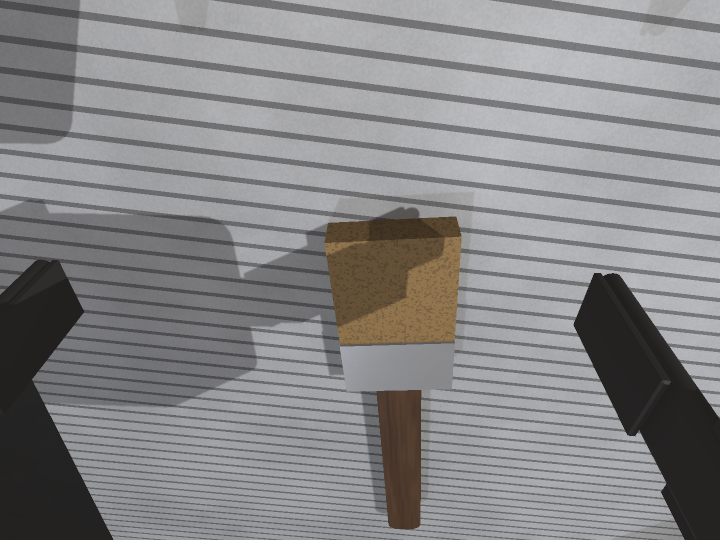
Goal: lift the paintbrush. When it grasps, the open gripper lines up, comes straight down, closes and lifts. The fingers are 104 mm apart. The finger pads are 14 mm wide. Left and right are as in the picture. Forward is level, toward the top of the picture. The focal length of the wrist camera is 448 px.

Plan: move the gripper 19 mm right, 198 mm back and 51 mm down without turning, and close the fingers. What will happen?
It's held firmly, and lifts cleanly.

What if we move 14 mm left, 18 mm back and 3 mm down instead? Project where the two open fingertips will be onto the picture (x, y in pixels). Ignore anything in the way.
(50, 336) and (492, 349)

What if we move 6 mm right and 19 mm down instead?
(142, 235) and (579, 245)
